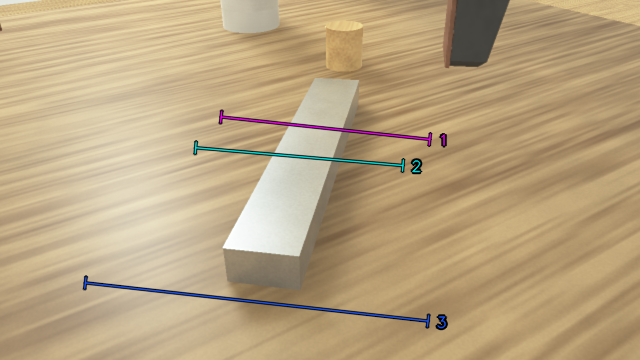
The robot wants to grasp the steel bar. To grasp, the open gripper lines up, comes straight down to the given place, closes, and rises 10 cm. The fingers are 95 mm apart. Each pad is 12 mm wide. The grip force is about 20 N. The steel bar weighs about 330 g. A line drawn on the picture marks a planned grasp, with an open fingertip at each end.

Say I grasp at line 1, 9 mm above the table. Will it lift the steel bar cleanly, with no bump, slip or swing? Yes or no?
Yes
